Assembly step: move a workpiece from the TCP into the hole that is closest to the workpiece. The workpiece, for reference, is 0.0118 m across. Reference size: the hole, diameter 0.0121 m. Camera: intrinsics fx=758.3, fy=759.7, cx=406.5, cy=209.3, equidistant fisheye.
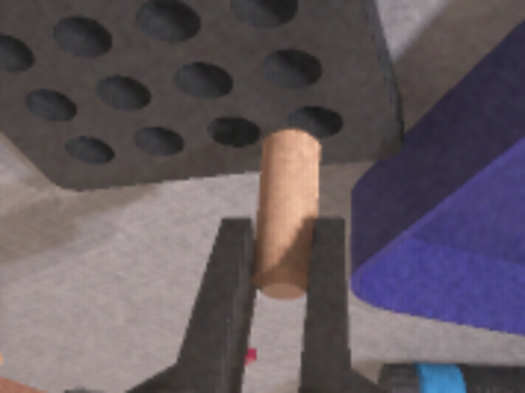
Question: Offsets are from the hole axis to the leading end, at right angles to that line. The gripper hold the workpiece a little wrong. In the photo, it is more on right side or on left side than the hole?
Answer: Left side
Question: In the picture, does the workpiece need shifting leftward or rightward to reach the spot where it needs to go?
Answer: It needs shifting rightward.
